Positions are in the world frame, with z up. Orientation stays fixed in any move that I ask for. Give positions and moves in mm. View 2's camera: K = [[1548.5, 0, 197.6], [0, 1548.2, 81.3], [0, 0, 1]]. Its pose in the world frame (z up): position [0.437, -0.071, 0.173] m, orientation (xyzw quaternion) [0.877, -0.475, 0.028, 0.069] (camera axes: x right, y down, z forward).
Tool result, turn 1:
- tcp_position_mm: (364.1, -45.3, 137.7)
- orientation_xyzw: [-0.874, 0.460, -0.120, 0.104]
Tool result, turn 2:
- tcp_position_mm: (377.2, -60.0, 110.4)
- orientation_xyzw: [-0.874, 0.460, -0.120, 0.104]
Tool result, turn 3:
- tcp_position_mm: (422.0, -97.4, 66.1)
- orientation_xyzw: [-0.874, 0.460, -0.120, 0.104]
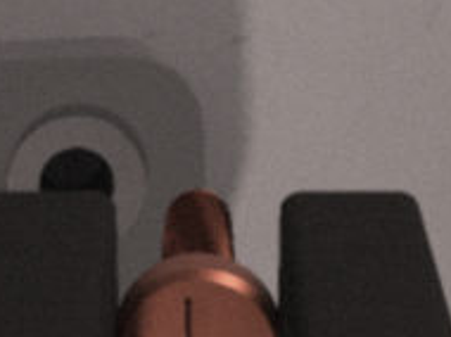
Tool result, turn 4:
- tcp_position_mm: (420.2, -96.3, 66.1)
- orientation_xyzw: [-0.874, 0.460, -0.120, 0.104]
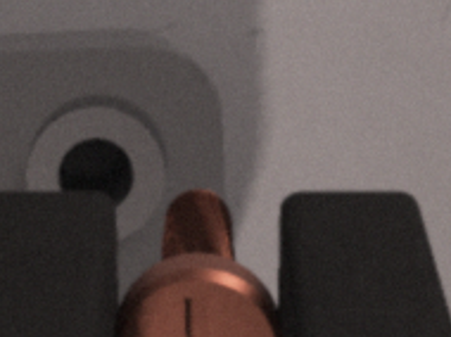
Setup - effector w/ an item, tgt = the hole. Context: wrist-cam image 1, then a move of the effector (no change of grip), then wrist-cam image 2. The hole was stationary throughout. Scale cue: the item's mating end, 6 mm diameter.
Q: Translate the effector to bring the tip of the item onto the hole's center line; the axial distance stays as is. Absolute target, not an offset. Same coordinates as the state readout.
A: (417.4, -88.3, 66.1)

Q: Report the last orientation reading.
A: [-0.874, 0.460, -0.120, 0.104]

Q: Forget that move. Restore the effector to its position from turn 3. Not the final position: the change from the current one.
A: (1.8, -1.1, 0.0)
